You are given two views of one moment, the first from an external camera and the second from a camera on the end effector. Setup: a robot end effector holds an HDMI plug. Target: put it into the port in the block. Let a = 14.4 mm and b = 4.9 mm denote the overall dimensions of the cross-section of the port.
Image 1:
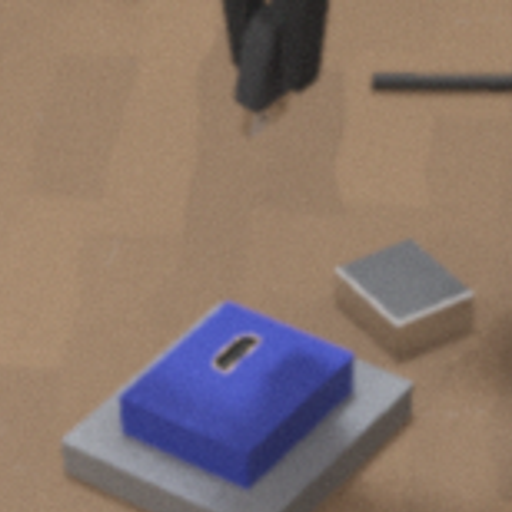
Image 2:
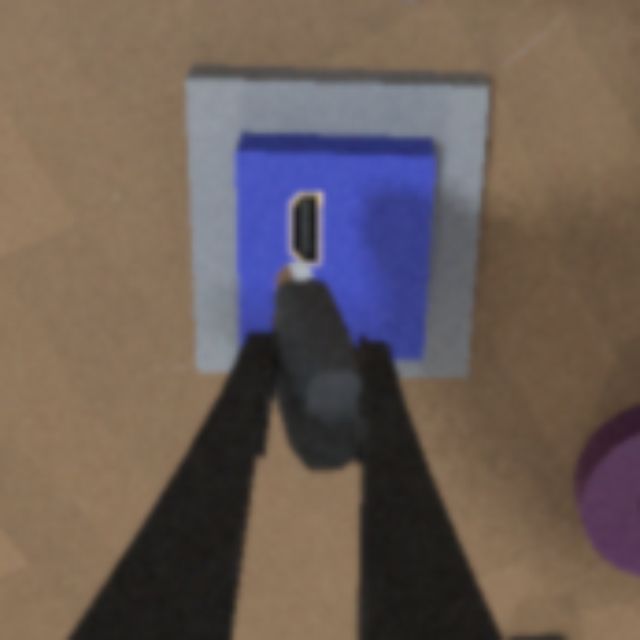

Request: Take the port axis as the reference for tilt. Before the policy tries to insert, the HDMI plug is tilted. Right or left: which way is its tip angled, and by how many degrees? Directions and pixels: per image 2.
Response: Left, 13 degrees

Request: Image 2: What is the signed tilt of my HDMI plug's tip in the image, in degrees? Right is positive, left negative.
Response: -13°

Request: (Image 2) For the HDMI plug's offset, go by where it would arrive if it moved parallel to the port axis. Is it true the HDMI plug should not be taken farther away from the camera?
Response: No
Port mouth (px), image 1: x=235, y=351
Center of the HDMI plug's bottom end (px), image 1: x=261, y=121
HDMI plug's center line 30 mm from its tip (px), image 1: x=282, y=15
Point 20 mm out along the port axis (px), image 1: x=232, y=285
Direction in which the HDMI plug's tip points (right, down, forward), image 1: [-0.14, 0.54, 0.83]
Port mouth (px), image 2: x=305, y=228
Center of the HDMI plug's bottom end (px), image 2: x=288, y=303
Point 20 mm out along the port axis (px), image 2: x=300, y=272
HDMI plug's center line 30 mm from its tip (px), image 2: x=328, y=413
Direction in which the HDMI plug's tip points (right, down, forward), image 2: [-0.22, -0.45, 0.86]
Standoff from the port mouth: 58 mm
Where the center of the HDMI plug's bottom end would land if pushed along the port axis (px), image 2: x=306, y=165
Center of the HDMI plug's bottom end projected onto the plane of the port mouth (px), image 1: x=266, y=324

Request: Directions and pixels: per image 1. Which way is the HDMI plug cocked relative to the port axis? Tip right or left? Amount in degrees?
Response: Left, 10°

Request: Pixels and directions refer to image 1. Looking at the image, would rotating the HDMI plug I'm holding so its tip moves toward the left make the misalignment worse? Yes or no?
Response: Yes
